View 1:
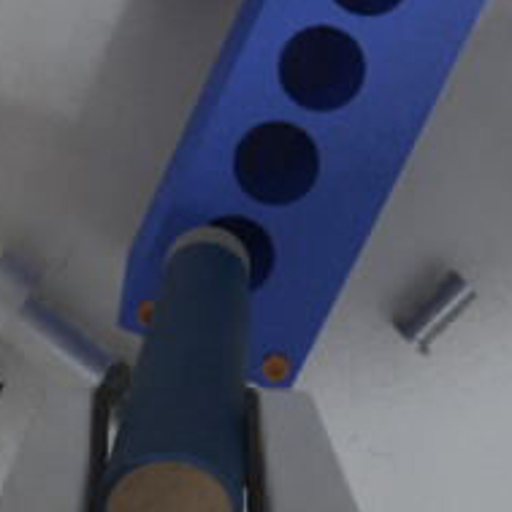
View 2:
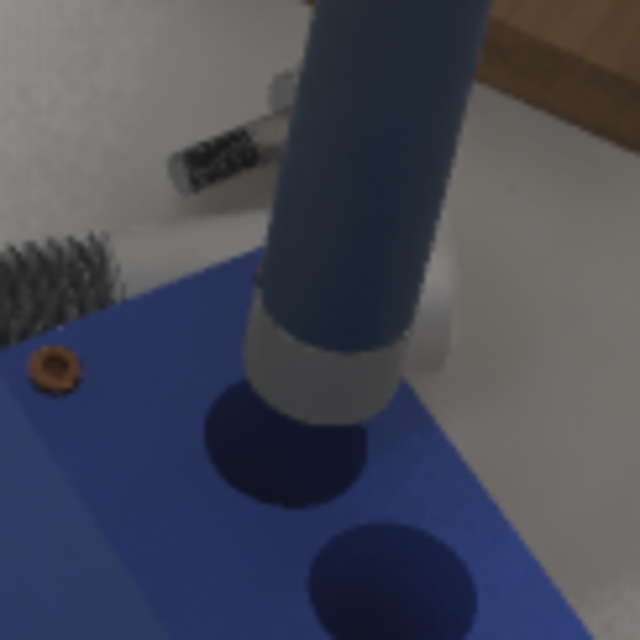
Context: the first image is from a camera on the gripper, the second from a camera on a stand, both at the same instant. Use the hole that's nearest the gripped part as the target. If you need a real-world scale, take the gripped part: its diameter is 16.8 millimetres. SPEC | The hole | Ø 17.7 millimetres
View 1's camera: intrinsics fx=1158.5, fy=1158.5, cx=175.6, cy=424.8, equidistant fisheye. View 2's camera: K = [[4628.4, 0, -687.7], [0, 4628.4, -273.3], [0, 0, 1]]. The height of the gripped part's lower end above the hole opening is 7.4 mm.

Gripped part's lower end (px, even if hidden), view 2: [319, 369]
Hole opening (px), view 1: [232, 256]
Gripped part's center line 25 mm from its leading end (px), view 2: [353, 221]
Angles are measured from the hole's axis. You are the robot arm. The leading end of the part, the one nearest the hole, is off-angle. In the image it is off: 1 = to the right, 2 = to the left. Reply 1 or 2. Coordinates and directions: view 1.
1
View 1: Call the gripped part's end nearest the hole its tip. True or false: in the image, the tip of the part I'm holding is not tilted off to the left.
True
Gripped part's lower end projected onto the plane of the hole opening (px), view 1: [206, 257]
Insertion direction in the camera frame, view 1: [0.00, -0.39, 0.92]
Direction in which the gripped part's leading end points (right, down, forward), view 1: [0.06, -0.39, 0.92]
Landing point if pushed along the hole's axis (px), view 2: [312, 408]
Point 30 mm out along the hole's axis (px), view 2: [314, 275]
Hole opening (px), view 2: [285, 439]
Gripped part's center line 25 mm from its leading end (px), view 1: [202, 302]
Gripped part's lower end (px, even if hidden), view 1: [207, 266]
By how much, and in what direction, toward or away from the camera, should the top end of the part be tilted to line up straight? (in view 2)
3° toward the camera
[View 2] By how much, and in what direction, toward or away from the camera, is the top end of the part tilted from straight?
3° away from the camera
